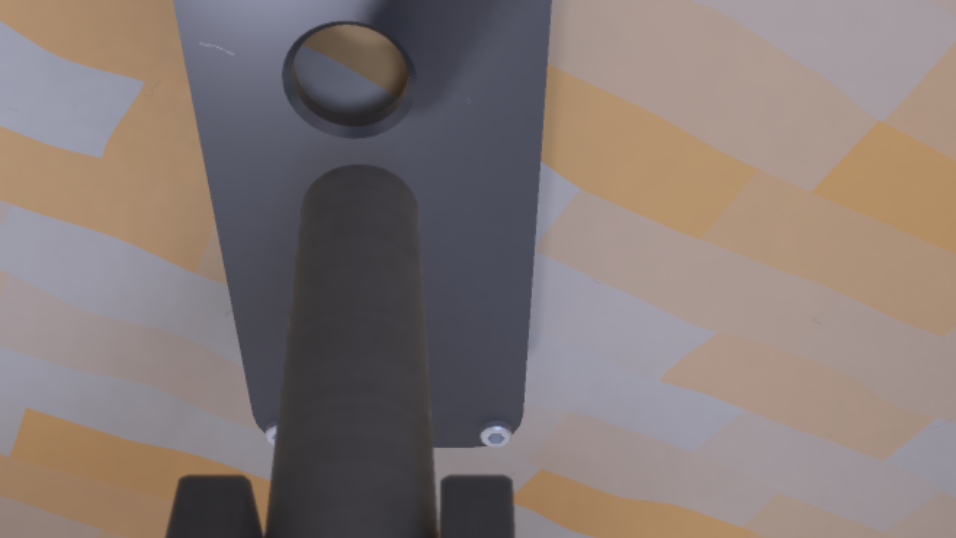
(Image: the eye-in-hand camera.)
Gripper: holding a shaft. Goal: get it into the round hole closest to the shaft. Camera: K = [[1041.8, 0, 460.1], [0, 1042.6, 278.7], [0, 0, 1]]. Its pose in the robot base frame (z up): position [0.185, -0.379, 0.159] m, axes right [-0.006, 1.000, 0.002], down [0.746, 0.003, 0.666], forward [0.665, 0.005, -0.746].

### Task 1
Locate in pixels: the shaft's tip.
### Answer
(360, 215)
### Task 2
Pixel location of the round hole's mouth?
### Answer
(349, 82)
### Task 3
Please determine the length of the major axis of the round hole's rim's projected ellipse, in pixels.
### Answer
118 px
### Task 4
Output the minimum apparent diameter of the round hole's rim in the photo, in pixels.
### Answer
100 px
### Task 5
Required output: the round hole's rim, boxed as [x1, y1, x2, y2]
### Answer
[291, 29, 407, 131]
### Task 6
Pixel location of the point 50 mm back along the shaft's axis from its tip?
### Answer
(353, 475)
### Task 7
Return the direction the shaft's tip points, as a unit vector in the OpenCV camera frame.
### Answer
[-0.06, -0.59, 0.81]
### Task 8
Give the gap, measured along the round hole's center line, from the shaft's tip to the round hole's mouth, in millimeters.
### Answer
24.8 mm
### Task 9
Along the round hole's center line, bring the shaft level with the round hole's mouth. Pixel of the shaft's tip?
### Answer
(370, 119)
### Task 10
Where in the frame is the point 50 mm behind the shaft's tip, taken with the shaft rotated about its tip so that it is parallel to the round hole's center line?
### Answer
(327, 507)
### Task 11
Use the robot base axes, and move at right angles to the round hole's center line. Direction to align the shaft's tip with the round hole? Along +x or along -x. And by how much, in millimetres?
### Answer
-x, 6.8 mm
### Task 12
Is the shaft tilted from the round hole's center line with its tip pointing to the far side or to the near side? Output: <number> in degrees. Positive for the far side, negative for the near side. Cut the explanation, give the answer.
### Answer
6
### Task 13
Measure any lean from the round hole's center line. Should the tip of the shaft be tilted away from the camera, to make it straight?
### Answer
No
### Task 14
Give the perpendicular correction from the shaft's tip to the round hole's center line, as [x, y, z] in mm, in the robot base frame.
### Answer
[-6.8, -2.9, 0.0]
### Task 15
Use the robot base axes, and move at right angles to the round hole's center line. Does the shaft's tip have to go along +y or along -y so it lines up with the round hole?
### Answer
-y
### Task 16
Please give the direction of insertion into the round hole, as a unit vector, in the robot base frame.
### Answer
[0.00, 0.00, -1.00]
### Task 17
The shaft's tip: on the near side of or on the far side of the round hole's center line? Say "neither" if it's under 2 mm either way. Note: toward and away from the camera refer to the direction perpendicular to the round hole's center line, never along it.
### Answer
far side
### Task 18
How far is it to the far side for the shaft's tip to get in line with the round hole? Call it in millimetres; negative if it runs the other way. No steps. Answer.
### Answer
-6.2
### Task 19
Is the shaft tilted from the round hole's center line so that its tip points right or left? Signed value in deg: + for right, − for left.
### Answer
-3
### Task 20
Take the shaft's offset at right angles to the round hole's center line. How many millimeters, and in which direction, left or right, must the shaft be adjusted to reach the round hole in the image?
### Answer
4.0 mm, left
